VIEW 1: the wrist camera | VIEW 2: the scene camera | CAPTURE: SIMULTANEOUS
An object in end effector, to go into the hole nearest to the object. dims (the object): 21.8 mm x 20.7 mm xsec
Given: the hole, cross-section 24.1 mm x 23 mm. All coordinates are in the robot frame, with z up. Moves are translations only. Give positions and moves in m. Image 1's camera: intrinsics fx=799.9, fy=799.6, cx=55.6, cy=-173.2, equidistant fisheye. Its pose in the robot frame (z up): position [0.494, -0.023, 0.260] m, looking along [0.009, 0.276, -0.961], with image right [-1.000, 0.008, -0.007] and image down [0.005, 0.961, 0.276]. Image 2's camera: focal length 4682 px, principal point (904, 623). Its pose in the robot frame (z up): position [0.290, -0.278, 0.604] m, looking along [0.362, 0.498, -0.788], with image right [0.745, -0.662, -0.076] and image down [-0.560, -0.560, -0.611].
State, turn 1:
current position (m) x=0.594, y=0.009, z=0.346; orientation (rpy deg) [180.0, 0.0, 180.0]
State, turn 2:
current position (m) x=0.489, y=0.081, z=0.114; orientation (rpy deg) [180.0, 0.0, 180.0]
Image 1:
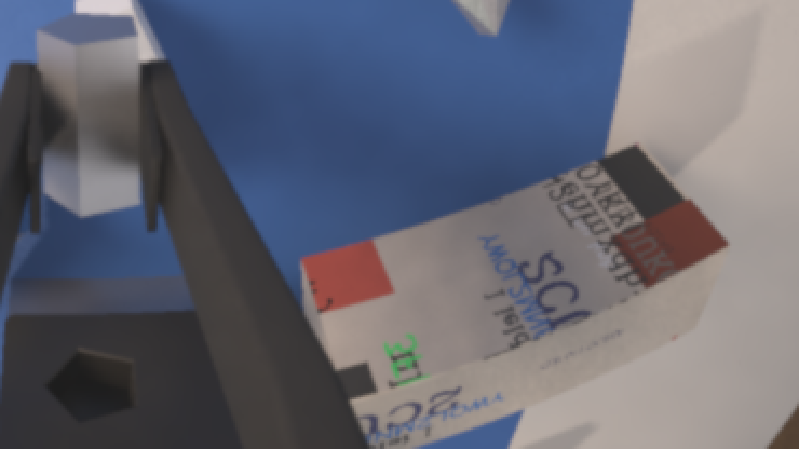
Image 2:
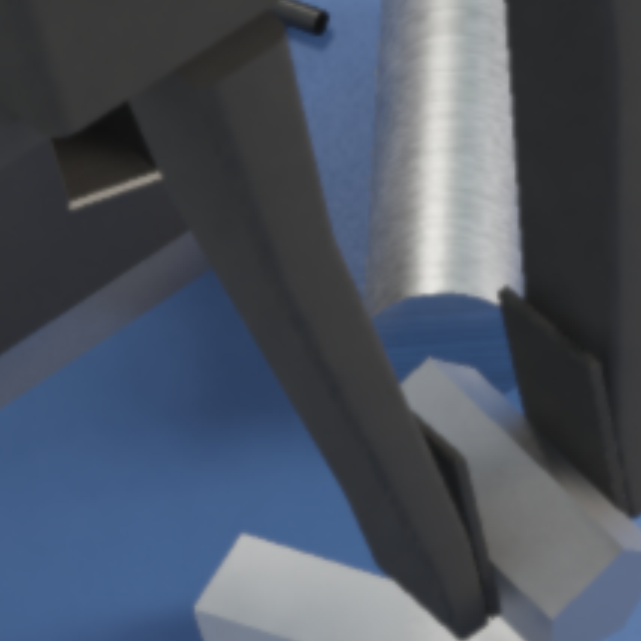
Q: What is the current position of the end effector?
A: x=0.489, y=0.081, z=0.114
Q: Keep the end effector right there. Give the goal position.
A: x=0.489, y=0.081, z=0.114
